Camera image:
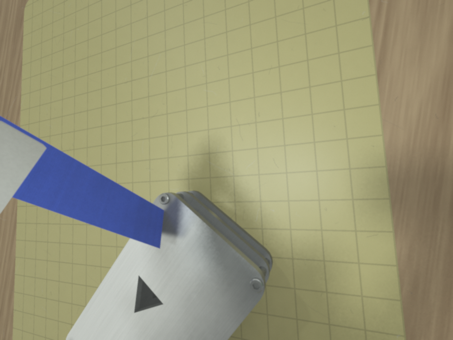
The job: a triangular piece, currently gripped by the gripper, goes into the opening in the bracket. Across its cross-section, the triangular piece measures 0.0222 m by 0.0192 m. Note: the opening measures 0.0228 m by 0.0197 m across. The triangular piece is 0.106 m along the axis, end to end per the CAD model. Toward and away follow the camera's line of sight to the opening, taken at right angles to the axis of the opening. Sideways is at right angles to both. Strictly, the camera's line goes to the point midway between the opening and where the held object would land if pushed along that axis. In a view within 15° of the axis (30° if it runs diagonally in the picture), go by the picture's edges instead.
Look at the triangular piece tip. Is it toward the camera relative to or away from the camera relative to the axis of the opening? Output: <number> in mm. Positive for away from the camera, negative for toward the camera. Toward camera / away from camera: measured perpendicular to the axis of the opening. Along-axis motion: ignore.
-28.0
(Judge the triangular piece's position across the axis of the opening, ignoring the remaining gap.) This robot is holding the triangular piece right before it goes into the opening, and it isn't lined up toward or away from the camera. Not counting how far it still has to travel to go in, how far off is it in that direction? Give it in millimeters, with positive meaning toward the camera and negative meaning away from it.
+28.0 mm
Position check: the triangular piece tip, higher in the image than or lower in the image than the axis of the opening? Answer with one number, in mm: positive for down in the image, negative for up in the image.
-30.2
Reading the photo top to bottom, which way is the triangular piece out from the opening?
Toward the top
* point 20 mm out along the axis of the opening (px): (117, 318)
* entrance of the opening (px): (145, 297)
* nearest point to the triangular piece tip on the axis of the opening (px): (139, 301)
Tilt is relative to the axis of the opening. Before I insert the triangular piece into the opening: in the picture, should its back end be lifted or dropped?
Dropped
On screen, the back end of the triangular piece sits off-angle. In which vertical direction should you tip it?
Down
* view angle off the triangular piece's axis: 46.3°
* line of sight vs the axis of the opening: 47.0°
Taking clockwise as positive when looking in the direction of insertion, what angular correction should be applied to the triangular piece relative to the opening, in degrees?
-36.2°
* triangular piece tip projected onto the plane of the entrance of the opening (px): (159, 229)
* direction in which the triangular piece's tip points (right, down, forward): [0.41, 0.52, 0.75]
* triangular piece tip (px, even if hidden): (154, 231)
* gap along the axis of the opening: 4.6 mm
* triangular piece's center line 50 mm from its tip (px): (67, 194)
